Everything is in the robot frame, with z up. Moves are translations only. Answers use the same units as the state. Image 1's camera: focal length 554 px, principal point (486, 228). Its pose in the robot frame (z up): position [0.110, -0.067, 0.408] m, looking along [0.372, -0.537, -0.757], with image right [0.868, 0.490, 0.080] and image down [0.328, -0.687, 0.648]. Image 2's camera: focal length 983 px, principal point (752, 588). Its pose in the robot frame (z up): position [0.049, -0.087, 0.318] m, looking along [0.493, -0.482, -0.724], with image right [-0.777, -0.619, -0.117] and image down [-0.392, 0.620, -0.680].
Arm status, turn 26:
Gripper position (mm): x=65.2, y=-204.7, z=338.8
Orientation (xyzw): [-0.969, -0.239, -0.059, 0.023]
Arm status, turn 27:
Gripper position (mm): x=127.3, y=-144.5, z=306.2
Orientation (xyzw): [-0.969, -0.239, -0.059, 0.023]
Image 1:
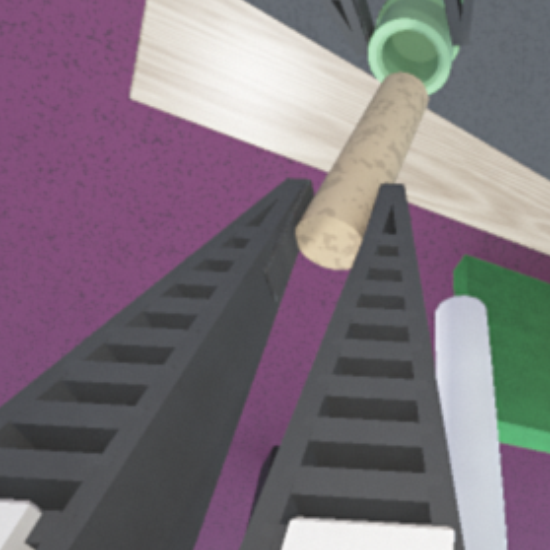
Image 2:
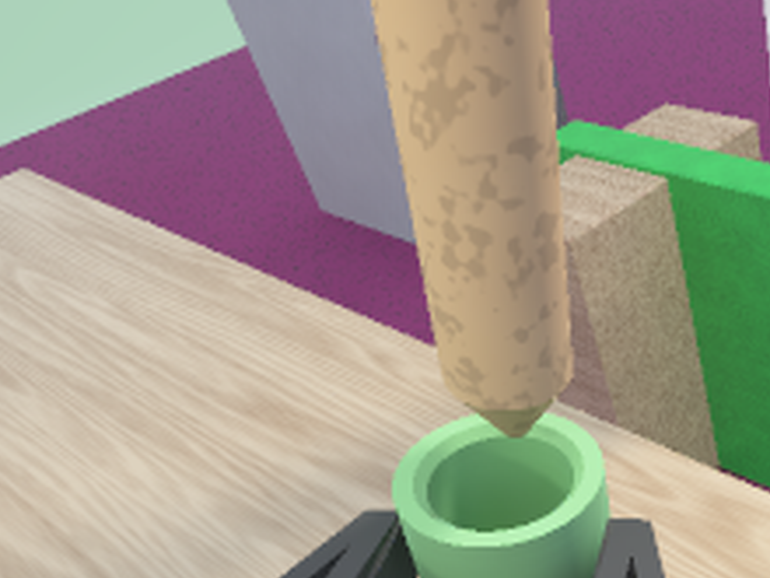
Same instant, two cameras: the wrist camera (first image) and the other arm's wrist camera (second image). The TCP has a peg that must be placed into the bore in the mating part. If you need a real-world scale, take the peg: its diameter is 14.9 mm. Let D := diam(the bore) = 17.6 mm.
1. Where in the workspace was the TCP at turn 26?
x=65.2, y=-204.7, z=338.8
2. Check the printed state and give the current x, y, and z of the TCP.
x=127.3, y=-144.5, z=306.2
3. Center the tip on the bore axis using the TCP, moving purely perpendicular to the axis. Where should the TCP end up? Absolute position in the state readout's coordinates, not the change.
x=124.1, y=-138.7, z=306.3
